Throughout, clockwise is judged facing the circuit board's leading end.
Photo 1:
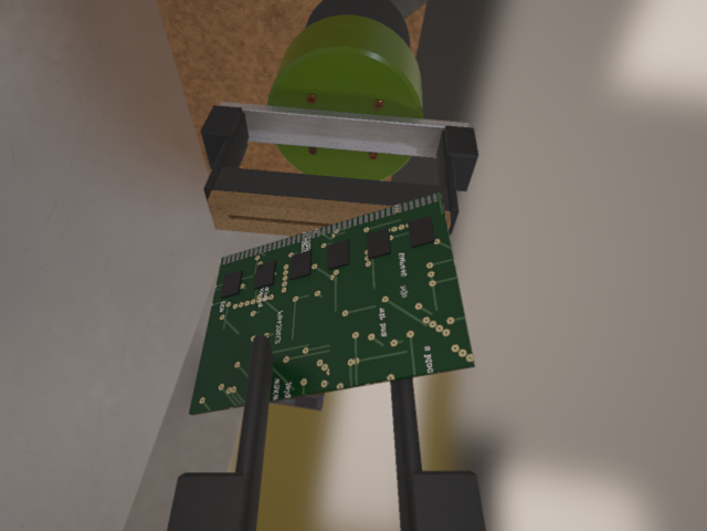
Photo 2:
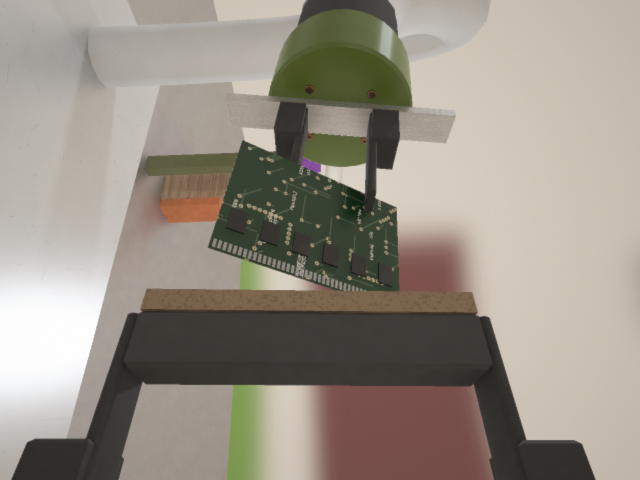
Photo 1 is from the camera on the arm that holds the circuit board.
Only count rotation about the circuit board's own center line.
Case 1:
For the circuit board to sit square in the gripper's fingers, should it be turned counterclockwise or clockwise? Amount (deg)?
Counterclockwise, 26°
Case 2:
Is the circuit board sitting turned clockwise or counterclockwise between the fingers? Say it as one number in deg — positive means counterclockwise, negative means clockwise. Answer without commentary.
-26
